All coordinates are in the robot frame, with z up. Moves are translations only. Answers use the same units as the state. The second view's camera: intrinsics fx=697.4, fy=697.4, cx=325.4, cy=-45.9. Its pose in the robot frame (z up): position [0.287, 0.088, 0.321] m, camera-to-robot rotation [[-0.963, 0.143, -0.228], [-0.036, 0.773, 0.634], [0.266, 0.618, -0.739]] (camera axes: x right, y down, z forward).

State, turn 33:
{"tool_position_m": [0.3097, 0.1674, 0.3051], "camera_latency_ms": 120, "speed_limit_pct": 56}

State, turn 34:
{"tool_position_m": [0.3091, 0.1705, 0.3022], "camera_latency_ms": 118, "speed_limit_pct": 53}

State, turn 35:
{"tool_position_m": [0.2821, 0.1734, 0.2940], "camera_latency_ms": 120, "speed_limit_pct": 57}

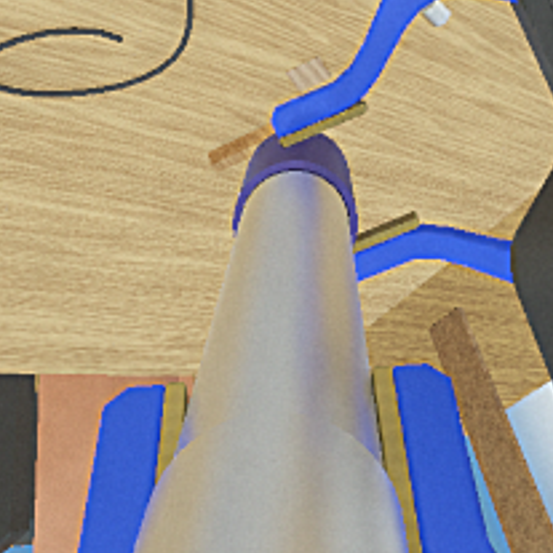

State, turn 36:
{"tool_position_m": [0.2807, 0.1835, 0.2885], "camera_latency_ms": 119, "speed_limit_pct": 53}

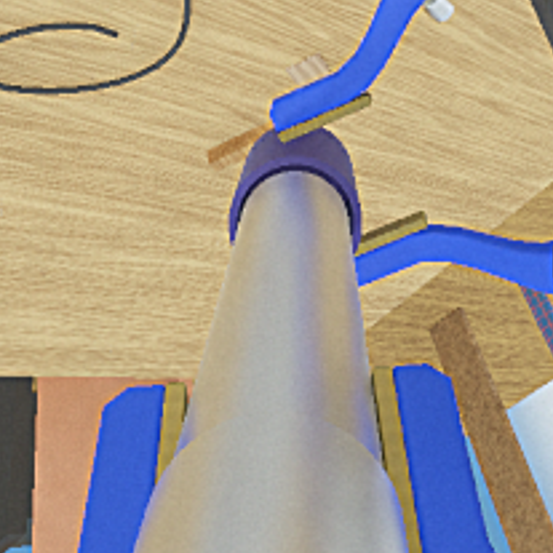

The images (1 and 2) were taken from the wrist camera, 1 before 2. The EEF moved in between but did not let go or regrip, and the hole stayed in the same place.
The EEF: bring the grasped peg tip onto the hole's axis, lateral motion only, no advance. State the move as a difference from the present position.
[0.0001, 0.0007, 0.0006]
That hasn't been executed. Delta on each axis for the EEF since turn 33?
[-0.0290, 0.0161, -0.0166]
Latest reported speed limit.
53%
